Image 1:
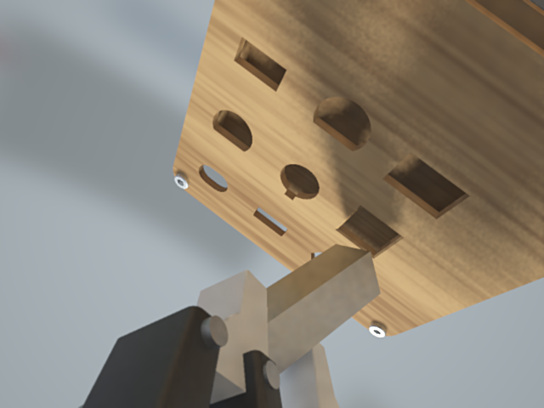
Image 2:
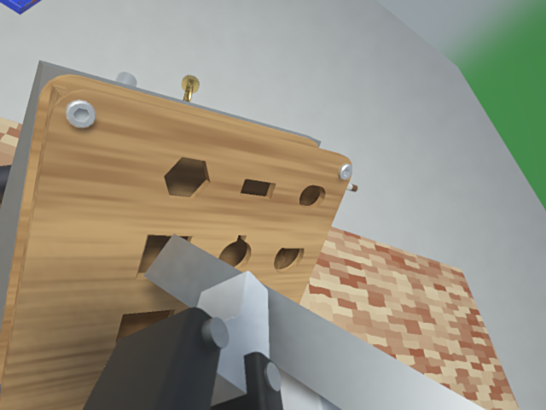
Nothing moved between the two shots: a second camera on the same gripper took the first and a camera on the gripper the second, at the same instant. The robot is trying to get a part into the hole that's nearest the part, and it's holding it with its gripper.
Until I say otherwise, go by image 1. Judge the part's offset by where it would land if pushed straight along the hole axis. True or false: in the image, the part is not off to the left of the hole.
True

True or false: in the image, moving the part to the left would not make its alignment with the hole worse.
True

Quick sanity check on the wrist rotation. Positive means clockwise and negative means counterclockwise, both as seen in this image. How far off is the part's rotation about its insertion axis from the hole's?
35°

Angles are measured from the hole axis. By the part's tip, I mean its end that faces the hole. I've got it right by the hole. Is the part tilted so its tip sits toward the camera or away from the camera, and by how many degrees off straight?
Tip away from the camera, 3°

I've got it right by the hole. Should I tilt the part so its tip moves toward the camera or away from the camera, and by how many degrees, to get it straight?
Tip toward the camera, 3°

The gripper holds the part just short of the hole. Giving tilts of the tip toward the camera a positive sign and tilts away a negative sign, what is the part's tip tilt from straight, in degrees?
-3°

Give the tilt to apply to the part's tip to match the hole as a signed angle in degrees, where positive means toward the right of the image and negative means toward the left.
-22°

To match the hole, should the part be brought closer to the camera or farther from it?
Closer

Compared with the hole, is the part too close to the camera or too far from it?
Too far

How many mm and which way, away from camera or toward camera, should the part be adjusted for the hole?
5 mm toward the camera.
